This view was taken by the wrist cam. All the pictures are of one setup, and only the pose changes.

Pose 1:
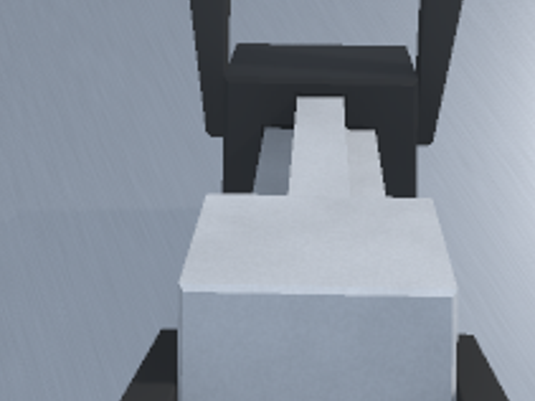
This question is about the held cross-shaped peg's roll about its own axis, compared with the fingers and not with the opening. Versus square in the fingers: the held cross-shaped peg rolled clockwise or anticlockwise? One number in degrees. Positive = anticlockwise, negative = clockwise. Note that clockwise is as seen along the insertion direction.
0

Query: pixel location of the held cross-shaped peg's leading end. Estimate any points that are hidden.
[319, 152]

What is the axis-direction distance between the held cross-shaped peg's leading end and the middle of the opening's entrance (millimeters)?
0.6 mm

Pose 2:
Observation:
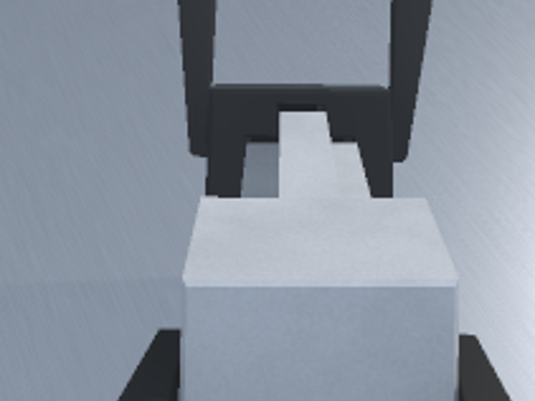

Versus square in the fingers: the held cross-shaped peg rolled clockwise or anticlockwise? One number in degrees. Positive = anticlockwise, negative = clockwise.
0

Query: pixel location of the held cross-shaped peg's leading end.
[301, 166]

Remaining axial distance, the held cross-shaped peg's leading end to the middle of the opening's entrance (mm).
Hard to tell from nearly end-on: probably 4 to 38 mm. A look from the side would settle it.

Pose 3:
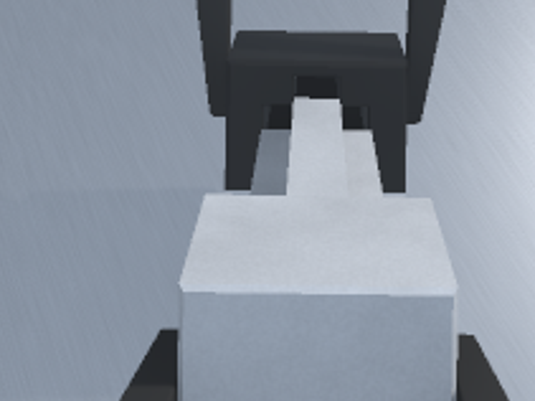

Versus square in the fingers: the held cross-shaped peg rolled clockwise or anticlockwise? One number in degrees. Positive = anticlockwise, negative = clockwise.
0

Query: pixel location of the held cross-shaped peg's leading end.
[316, 153]

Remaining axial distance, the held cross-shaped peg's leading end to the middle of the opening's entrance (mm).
Hard to tell at this size: probably 12 to 47 mm. A closer look would settle it.

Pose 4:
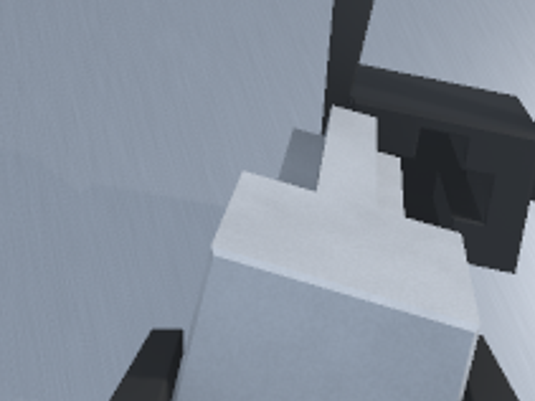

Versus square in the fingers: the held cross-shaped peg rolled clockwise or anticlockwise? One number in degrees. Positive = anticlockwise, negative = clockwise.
-13

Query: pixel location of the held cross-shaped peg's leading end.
[341, 165]

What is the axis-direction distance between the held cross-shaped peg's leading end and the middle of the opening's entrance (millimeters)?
2.0 mm

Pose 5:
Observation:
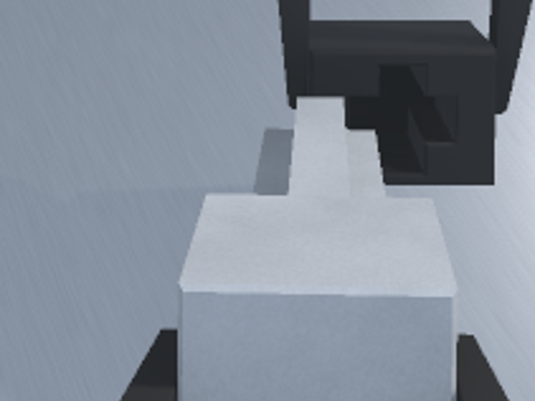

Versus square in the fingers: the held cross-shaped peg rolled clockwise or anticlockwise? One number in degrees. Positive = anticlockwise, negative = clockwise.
0

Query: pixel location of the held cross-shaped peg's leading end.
[319, 152]

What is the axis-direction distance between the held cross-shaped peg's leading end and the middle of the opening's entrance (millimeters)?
9.0 mm

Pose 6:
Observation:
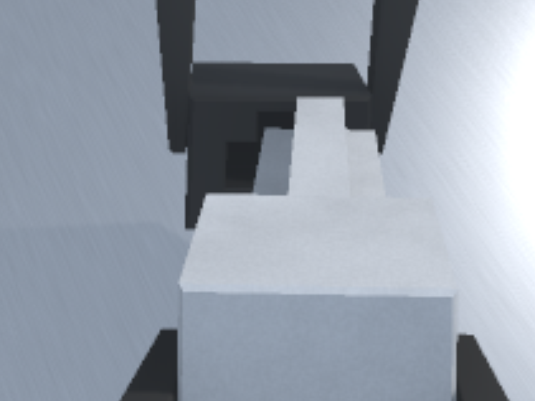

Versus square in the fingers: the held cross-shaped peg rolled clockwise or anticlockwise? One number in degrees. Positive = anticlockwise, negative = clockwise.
0

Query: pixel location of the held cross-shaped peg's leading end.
[319, 152]

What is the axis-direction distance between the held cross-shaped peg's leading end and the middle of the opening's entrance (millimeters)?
20.8 mm

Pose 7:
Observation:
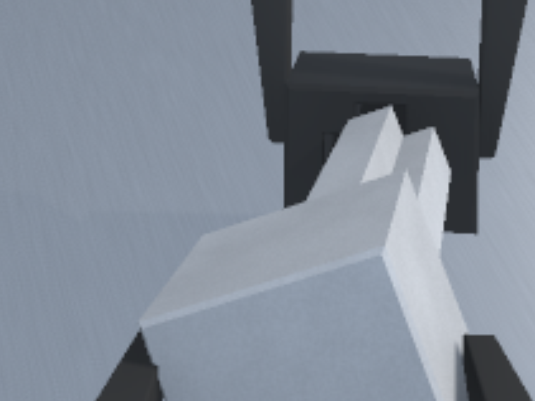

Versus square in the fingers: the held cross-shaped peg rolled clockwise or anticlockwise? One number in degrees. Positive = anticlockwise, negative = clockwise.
22

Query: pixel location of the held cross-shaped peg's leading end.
[390, 165]

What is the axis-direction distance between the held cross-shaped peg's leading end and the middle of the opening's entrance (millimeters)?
3.1 mm

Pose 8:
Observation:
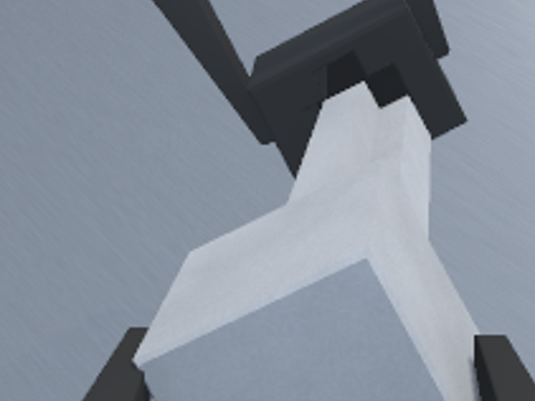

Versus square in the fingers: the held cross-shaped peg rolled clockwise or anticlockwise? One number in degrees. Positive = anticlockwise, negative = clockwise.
30

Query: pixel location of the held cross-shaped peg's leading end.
[370, 139]

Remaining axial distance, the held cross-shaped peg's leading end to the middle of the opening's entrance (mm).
Hard to tell at this size: probably 14 to 48 mm. A closer look would settle it.
